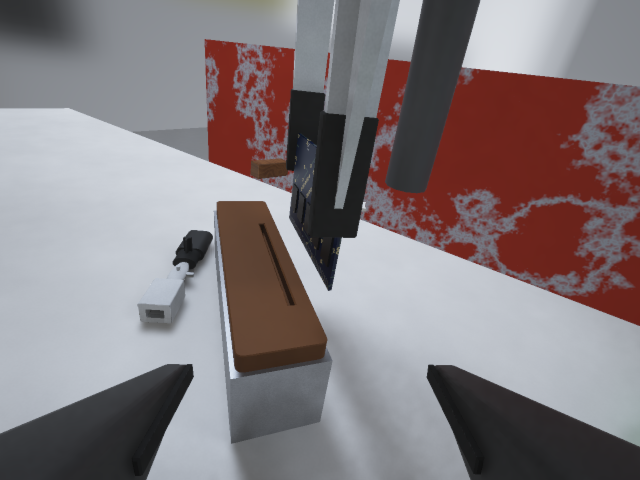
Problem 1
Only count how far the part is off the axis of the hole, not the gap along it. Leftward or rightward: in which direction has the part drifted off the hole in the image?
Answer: Rightward

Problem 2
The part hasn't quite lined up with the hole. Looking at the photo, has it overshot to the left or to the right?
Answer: It has overshot to the right.

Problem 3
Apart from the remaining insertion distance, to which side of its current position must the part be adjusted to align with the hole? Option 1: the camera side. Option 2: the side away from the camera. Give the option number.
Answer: 1

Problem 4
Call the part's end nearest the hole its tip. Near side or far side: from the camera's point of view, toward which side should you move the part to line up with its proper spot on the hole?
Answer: Near side

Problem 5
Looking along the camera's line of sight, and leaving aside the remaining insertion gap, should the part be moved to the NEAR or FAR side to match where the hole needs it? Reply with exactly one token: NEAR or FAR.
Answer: NEAR

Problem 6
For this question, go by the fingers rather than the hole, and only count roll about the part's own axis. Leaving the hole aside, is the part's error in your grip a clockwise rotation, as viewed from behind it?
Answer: No

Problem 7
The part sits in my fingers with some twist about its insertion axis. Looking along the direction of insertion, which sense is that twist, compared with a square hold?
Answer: Counterclockwise

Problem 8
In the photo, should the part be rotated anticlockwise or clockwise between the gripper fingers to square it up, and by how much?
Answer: It should be rotated 7° clockwise between the fingers.
